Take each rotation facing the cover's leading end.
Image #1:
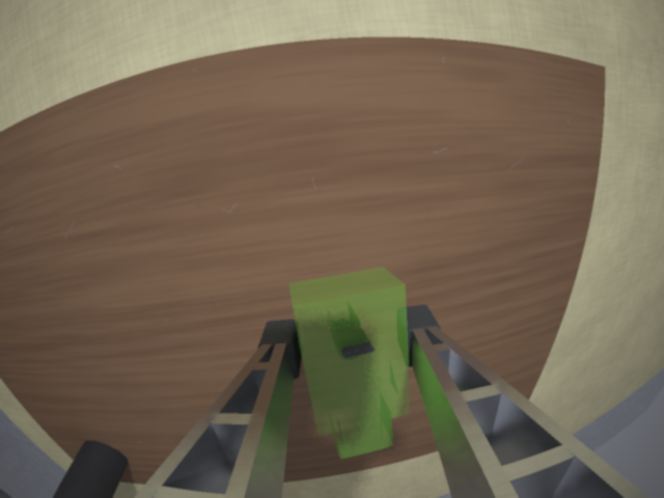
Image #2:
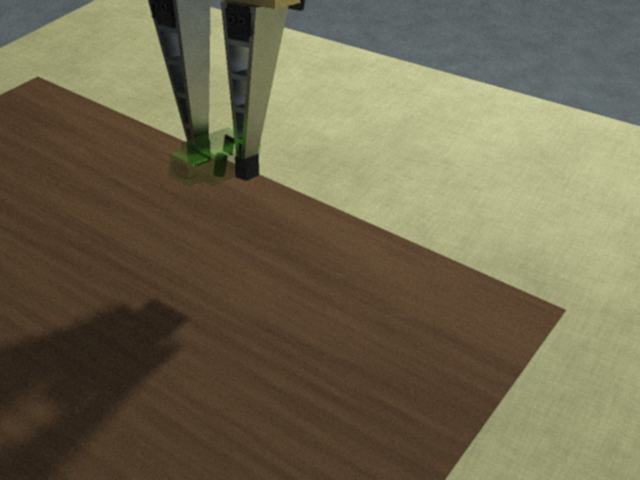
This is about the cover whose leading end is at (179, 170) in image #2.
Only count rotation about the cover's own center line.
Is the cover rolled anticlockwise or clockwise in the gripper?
Clockwise
